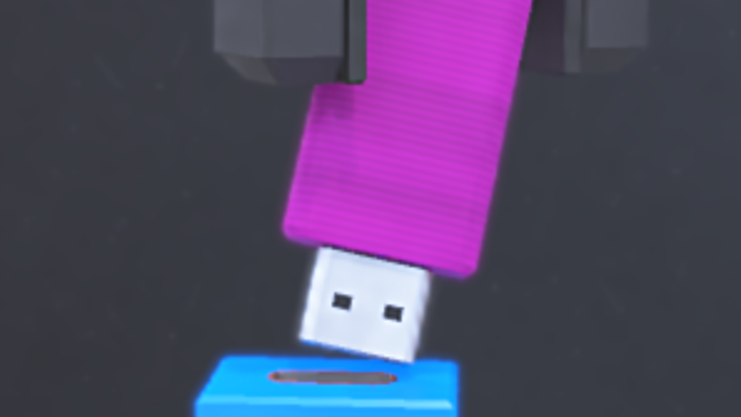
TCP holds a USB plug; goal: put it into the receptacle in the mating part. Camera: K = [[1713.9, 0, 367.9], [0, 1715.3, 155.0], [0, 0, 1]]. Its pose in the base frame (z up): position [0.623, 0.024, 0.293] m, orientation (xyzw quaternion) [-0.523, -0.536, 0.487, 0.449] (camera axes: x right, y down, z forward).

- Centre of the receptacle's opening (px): [332, 377]
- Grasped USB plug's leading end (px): [356, 354]
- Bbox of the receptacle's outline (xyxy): [272, 372, 392, 383]
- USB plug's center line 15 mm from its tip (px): [400, 148]
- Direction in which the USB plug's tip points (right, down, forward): [-0.21, 0.97, -0.15]
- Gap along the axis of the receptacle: 1.7 mm
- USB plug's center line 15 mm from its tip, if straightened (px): [356, 142]
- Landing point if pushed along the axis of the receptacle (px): [356, 378]

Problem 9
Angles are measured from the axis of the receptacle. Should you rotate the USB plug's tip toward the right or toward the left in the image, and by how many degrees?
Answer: Toward the right, 12°

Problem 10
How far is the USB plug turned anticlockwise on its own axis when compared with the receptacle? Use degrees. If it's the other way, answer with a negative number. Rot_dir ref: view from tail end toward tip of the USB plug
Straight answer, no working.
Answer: 7

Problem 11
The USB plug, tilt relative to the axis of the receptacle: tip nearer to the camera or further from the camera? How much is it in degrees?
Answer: 16° nearer

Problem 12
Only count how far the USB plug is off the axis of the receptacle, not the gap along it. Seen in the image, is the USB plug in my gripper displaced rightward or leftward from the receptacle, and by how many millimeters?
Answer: Rightward, 1.7 mm

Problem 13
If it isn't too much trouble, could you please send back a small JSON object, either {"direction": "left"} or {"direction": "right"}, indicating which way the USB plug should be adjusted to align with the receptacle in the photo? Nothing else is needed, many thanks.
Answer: {"direction": "left"}

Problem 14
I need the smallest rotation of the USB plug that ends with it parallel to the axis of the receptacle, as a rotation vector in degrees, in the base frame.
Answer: [11, 17, -1]

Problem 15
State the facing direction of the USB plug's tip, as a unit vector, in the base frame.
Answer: [0.28, -0.23, -0.93]

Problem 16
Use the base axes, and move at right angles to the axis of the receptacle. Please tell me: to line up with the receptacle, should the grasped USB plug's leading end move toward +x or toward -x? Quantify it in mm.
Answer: 0.0 mm
